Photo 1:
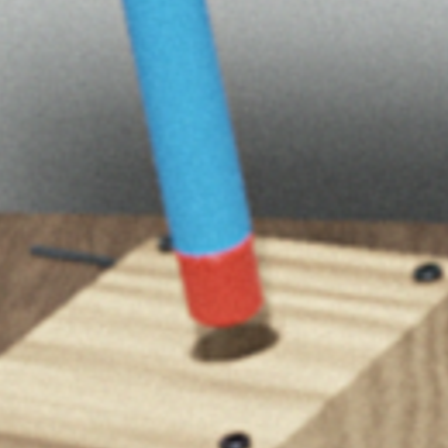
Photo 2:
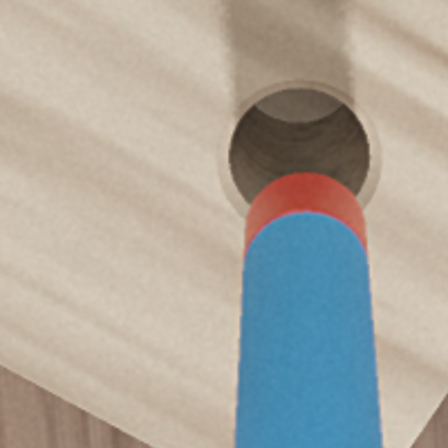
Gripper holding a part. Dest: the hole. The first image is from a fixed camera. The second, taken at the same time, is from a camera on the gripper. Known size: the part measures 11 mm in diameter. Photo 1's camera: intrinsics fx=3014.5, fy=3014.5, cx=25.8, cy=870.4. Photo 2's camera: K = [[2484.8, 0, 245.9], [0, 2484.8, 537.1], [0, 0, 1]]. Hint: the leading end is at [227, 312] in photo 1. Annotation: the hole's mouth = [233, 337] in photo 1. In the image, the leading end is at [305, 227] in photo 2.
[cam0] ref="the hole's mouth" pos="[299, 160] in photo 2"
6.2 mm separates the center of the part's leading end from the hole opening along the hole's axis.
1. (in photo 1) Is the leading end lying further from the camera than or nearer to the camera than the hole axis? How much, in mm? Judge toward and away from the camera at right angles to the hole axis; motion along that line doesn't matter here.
4.3 mm nearer
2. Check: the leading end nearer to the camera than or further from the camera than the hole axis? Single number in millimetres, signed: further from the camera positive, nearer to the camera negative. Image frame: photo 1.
-4.3
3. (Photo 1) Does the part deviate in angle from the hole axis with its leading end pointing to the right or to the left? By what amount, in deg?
0°
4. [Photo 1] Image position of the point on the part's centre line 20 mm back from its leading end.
[200, 180]
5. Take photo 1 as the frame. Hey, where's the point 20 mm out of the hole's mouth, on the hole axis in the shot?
[207, 209]
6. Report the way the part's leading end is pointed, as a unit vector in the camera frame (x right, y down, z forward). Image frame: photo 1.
[0.22, 0.79, 0.57]
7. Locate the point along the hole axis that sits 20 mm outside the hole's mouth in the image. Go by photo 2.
[300, 234]
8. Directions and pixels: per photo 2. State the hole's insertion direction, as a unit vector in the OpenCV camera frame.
[0.02, -0.45, 0.89]
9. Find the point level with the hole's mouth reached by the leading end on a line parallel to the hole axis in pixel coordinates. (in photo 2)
[304, 205]
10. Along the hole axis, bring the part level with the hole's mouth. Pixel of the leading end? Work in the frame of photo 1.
[235, 351]
